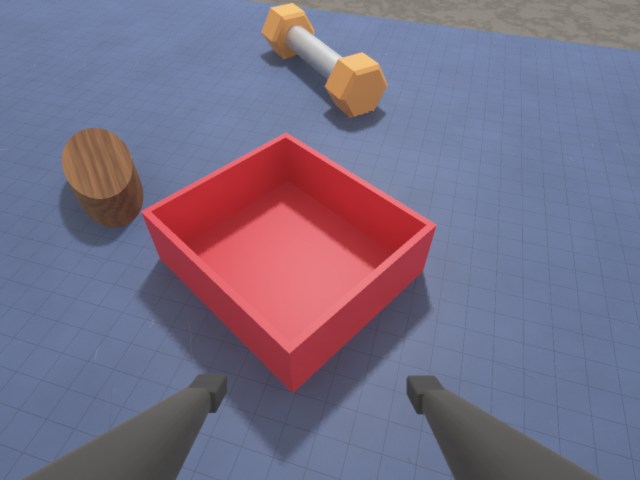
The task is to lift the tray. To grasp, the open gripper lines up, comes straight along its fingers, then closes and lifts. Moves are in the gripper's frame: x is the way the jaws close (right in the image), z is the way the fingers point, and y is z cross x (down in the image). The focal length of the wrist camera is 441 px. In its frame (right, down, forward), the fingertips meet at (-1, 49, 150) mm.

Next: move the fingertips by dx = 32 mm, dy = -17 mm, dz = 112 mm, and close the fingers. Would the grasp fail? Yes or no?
No

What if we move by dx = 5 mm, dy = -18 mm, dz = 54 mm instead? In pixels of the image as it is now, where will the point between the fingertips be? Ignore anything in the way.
(328, 301)

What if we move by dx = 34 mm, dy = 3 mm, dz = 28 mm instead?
(400, 365)
